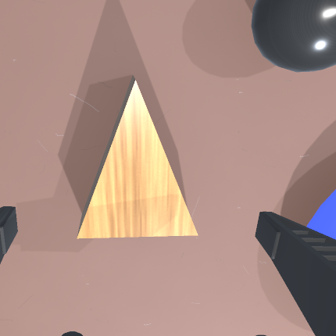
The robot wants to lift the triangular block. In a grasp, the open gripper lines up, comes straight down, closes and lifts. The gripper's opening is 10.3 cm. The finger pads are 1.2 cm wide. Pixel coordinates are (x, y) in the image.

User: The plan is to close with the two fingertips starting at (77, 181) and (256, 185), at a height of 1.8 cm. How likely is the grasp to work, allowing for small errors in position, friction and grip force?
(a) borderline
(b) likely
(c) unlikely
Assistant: b
